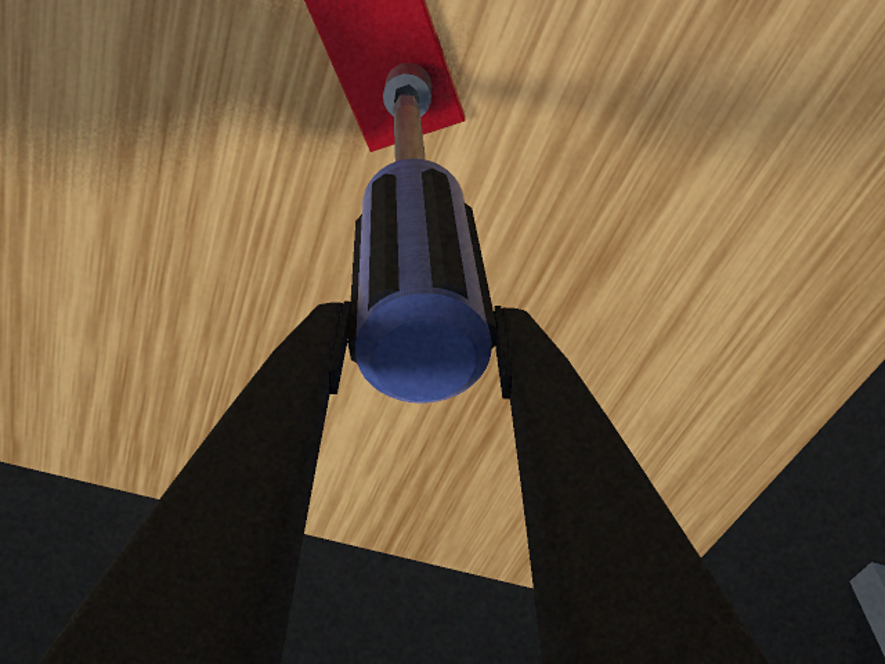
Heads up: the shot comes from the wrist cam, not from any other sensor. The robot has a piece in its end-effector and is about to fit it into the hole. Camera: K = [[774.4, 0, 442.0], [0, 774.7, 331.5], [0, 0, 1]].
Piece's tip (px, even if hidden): [406, 105]
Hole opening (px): [407, 97]
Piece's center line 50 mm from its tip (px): [411, 176]
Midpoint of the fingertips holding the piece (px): [422, 314]
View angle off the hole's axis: 21°
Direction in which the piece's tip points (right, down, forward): [-0.06, -0.58, 0.81]
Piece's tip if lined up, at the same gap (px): [405, 105]
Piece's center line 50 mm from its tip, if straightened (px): [395, 182]
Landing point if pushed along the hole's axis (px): [407, 98]

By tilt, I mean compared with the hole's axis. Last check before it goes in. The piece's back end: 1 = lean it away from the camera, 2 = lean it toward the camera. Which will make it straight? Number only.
1

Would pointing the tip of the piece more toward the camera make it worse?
No

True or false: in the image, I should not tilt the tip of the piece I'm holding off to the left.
True

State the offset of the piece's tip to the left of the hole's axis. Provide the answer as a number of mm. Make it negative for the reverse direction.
-0.2

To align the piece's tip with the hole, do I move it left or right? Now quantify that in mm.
Left, 0.2 mm

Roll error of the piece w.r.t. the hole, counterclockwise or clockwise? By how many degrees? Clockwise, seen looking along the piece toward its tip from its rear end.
Clockwise, 22°
